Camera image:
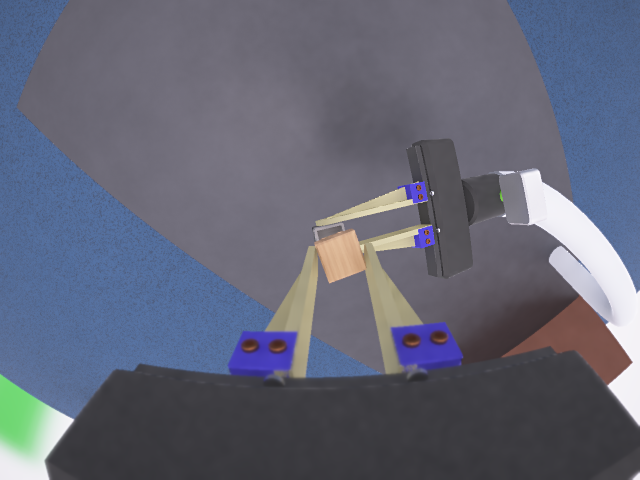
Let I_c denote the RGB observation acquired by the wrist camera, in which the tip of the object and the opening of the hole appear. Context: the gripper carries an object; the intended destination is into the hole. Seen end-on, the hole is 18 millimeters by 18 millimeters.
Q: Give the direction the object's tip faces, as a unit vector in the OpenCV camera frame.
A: [-0.03, -0.12, 0.99]
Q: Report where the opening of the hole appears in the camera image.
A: [331, 240]
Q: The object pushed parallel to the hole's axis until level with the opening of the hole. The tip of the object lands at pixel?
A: [332, 243]
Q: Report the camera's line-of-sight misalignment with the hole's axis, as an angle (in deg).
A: 11
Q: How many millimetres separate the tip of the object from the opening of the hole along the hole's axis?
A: Can't tell exactly when looking along the axis: about 2 to 24 mm. A look from the side would settle it.
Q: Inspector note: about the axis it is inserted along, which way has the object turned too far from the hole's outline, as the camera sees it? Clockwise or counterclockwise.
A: counterclockwise
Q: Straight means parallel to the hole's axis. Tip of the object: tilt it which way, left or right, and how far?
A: 5° to the left
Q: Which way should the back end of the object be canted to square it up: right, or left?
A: It should be canted right.
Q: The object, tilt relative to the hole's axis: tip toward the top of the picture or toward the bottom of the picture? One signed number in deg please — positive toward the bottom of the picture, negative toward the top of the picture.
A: -1
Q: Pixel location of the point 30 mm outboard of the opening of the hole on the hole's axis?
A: [339, 245]
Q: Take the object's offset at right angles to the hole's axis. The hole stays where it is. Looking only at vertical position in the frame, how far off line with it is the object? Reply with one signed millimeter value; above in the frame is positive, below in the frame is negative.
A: -2.1 mm
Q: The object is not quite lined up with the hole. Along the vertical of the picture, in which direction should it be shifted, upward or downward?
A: Upward
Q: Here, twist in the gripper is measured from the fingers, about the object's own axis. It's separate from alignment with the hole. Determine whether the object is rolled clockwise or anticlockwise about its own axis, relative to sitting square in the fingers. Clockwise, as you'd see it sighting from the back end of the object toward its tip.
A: Anticlockwise
